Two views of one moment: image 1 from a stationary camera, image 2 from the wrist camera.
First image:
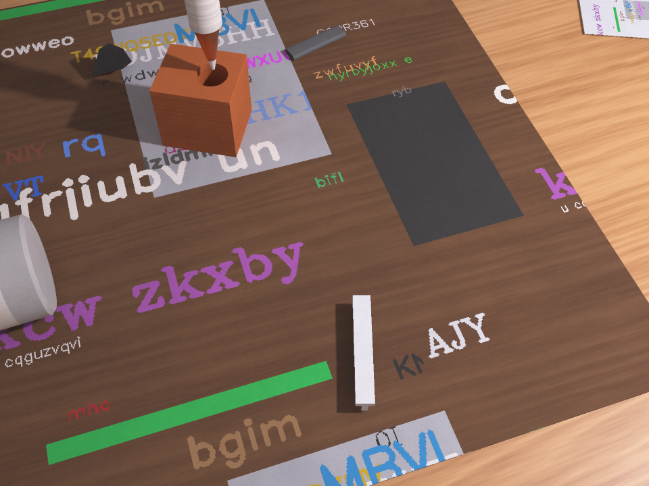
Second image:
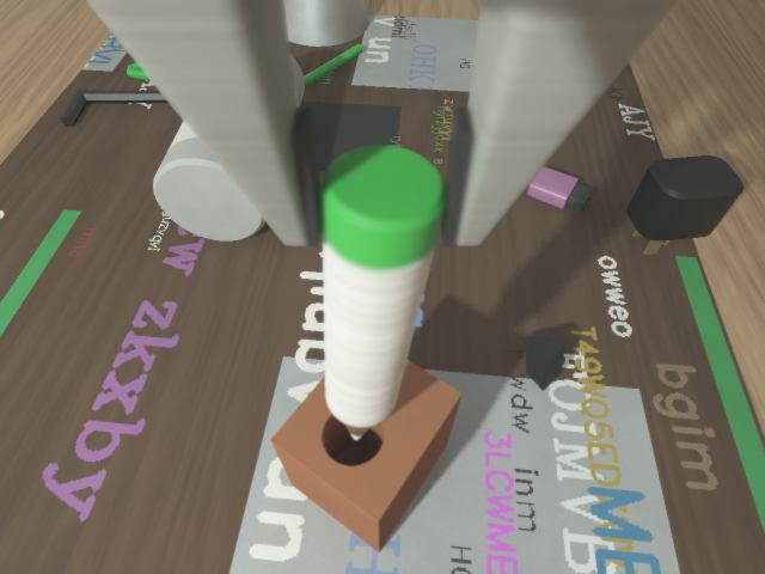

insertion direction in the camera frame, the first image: [-0.02, 0.55, 0.83]
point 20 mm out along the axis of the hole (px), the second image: [349, 407]
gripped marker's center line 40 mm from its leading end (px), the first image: [203, 8]
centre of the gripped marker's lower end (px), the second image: [356, 437]
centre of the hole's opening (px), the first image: [211, 74]
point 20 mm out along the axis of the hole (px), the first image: [207, 47]
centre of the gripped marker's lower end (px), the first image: [213, 68]
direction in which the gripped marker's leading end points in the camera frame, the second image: [-0.08, 0.60, 0.80]
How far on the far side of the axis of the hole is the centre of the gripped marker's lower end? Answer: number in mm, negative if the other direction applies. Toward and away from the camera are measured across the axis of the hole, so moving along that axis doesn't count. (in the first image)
1.6
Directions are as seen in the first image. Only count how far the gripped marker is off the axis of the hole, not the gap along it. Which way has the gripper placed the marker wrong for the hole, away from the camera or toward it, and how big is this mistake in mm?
Away from the camera, 1.6 mm.
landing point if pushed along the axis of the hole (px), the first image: [213, 72]
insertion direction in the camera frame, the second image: [0.00, 0.60, 0.80]
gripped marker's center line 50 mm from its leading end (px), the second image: [366, 353]
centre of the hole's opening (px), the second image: [352, 434]
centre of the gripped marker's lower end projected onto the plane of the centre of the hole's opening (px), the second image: [356, 440]
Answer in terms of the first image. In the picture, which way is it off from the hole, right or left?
right
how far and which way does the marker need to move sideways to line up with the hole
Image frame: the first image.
1.4 mm left
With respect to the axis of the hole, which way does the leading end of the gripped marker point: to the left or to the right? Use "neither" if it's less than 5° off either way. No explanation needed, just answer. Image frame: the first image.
neither
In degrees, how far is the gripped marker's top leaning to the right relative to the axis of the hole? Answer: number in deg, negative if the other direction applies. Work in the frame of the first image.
-0.9
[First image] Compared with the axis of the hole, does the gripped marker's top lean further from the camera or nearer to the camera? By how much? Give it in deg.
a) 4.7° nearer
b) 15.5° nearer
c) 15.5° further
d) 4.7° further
d
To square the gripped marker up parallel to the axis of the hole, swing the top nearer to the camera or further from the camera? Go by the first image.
nearer
